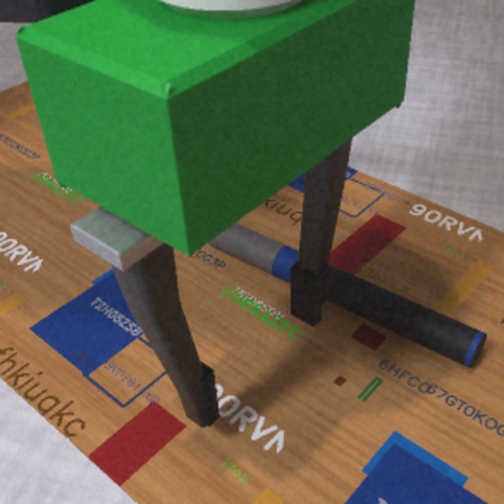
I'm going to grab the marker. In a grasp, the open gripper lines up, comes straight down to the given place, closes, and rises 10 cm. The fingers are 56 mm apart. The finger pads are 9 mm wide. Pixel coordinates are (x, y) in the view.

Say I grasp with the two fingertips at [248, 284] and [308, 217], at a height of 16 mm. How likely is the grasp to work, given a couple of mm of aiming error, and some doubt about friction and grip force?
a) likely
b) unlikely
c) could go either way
b
